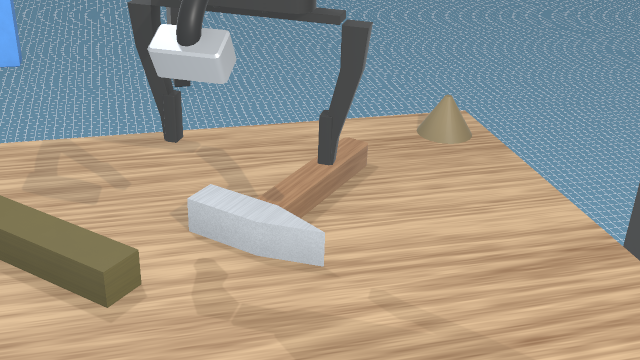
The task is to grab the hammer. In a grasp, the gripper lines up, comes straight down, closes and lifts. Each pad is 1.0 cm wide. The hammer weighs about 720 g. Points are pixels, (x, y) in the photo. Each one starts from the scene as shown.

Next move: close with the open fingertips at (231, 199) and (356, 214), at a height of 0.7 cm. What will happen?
It swings in the fingers, since they grip too far from its center of mass.

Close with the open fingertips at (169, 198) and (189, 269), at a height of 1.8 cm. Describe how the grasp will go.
The fingers miss it, and close on air.
